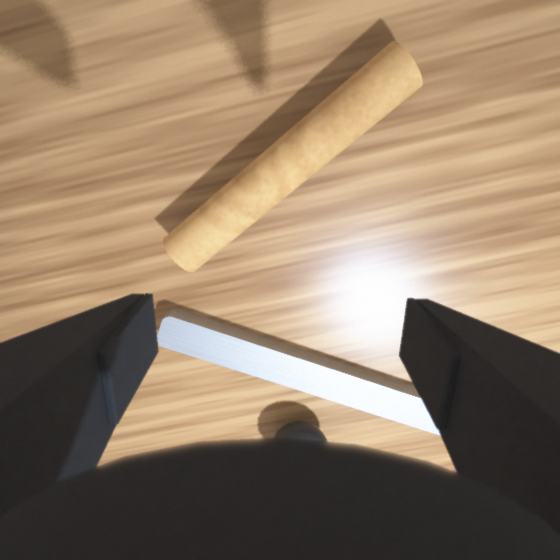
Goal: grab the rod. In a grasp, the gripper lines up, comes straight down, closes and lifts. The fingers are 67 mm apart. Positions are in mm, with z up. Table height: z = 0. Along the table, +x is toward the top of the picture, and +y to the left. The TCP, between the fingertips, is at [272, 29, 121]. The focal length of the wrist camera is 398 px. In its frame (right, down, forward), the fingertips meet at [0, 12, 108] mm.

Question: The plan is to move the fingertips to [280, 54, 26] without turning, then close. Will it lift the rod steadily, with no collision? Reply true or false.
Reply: false

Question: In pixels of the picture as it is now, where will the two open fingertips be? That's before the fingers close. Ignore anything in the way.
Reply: [160, 219] and [298, 221]

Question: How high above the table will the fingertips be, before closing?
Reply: 26 mm

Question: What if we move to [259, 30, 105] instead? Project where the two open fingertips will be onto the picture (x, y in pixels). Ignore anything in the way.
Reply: [171, 337] and [380, 340]

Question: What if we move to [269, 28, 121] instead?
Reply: [159, 333] and [403, 337]

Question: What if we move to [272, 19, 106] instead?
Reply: [201, 301] and [420, 305]

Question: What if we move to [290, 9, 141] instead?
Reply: [212, 288] and [534, 293]
